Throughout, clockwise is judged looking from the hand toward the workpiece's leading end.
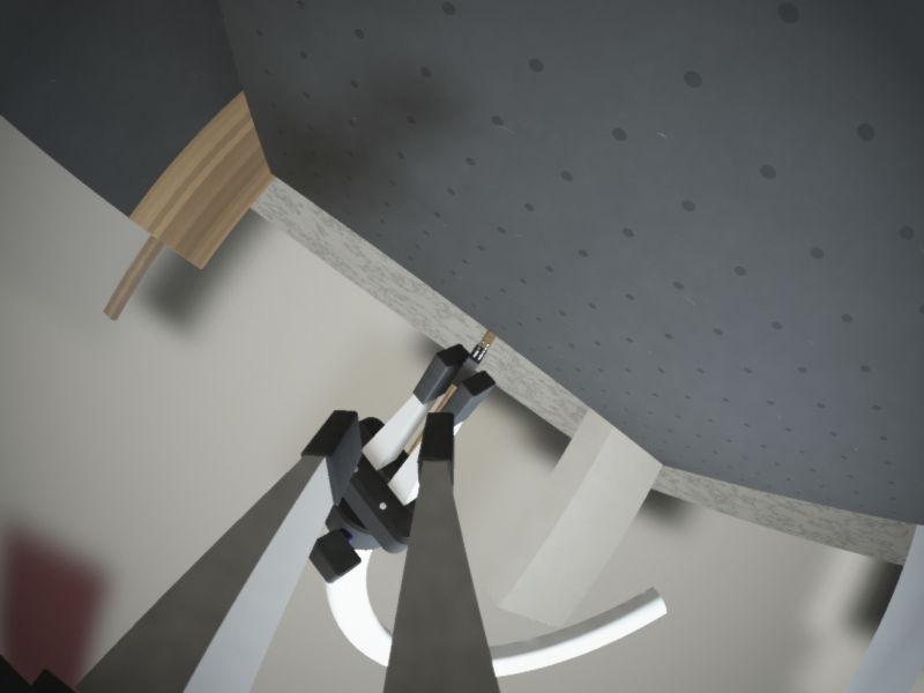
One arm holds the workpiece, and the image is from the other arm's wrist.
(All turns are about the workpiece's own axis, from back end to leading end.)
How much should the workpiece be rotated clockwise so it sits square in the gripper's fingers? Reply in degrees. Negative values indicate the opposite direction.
-22

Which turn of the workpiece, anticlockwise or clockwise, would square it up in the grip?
anticlockwise
